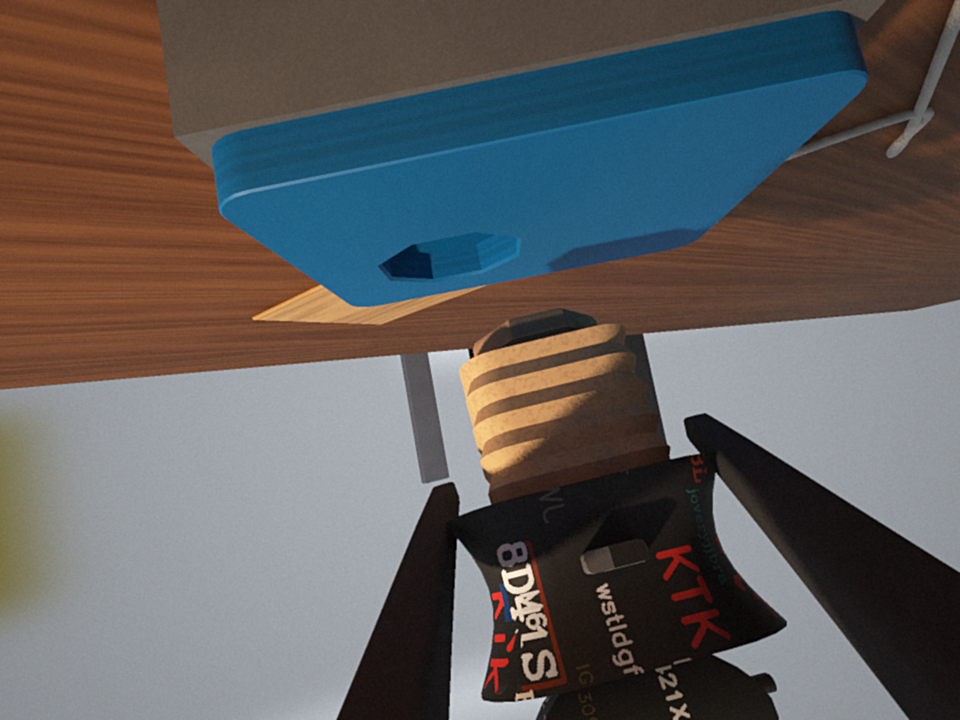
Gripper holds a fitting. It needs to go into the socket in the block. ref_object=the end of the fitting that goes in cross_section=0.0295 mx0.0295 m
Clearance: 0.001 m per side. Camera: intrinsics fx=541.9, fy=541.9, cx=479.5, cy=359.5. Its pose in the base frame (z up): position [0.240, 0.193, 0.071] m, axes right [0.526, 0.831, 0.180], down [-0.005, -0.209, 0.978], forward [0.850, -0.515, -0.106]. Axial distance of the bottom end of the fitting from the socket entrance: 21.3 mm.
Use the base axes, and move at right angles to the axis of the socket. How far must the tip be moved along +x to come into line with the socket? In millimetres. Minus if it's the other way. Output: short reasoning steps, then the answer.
Move right ≈ -15.4 mm, along [0.48, 0.88, 0.00]
Move farther from the camera ≈ -6.5 mm, along [0.88, -0.48, 0.00]
x: -15.4 × 0.48 + -6.5 × 0.88 = -13.1 mm
So: -13.1

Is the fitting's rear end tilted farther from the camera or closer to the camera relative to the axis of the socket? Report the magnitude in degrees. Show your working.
If it were straight, the fitting would be seen about 83° from end-on
It's seen about 67° from end-on
Its rear end leans 83 - 67 = 16° closer to the camera, so its tip points farther from the camera
So: 16 deg closer

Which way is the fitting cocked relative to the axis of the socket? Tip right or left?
Left

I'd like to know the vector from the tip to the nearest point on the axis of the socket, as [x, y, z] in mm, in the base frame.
[-13.1, -10.4, 0.0]

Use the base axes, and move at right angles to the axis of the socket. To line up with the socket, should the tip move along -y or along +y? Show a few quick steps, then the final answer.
Move right ≈ -15.4 mm, along [0.48, 0.88, 0.00]
Move farther from the camera ≈ -6.5 mm, along [0.88, -0.48, 0.00]
y: -15.4 × 0.88 + -6.5 × -0.48 = -10.4 mm
So: -y

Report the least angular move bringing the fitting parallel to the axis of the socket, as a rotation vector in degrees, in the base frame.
[11, 12, 0]

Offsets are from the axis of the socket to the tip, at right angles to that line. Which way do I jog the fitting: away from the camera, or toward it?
toward

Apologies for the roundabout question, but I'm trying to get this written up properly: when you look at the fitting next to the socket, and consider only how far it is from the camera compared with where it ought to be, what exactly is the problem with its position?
It's too far from the camera
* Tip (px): [532, 339]
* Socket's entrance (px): [452, 260]
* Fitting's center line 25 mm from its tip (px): [561, 437]
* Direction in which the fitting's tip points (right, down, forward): [-0.23, -0.90, 0.37]
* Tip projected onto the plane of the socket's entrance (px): [515, 255]
